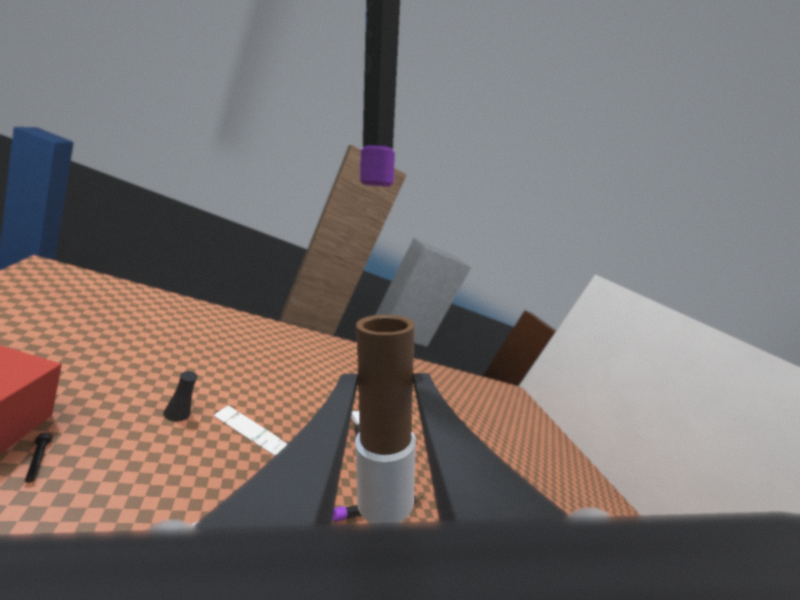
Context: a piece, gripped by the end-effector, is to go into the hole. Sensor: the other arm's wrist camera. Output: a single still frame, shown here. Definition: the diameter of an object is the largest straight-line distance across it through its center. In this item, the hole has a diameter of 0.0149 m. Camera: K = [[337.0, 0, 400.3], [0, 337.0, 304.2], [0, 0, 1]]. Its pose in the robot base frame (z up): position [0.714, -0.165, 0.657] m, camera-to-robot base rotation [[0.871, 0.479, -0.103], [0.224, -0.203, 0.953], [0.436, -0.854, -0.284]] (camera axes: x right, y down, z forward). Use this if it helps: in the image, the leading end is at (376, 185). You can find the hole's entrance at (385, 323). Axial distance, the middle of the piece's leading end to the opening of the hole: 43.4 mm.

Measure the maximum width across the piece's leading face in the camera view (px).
27 px
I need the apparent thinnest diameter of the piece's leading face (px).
2 px
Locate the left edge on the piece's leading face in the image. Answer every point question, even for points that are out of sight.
(363, 184)
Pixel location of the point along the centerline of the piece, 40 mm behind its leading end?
(382, 27)
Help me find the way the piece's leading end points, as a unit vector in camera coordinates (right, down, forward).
[-0.06, 0.96, 0.28]
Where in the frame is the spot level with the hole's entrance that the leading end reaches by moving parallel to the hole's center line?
(377, 322)
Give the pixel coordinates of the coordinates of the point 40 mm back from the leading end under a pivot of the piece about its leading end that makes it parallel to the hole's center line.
(375, 26)
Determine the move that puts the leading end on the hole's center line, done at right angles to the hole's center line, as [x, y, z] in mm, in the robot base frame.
[2.8, -0.8, 1.2]
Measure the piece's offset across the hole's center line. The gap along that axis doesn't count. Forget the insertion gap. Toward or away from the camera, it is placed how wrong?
Too far away from the camera
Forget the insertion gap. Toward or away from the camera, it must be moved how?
Toward the camera
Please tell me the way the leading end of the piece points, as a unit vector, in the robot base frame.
[0.38, 0.05, -0.92]
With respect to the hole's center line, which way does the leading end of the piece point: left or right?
Left
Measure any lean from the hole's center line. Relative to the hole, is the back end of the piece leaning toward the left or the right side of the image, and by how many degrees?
Toward the right side, 3 degrees
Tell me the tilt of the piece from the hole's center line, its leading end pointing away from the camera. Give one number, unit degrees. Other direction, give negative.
0
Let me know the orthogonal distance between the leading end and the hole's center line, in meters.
0.0031 m
